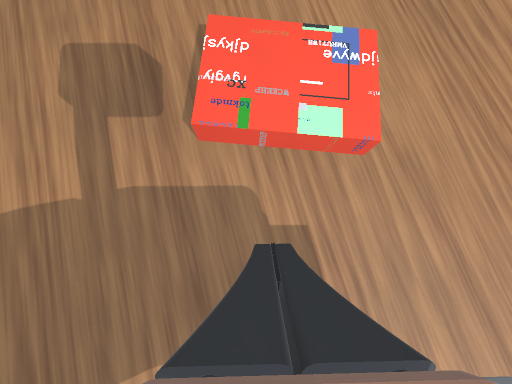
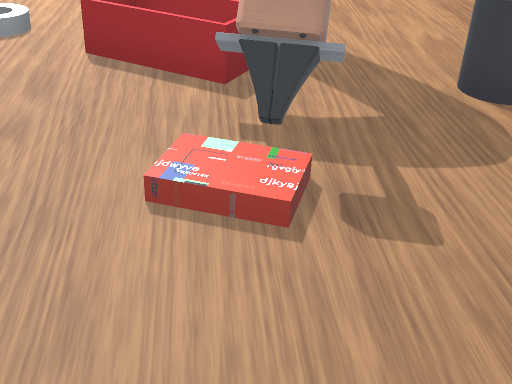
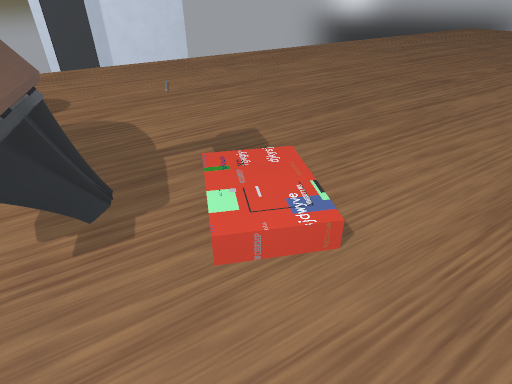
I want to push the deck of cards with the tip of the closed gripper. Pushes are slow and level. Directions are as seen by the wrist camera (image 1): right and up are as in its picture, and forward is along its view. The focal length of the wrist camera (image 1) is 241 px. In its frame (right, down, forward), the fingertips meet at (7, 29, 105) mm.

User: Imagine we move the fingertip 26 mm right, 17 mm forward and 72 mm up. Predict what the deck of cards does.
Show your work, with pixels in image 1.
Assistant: The push goes from (272, 257) to (321, 105).
In image 1, it goes mostly up.
The center of mass is at (287, 85).
The push's line passes right of the center of mass.
Pushing up, right of the center of mass, turns it counterclockwise.
Answer: It slides, and turns counterclockwise by about 20° (seen from above).

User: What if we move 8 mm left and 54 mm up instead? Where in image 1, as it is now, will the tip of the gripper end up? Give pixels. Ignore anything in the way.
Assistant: (253, 133)
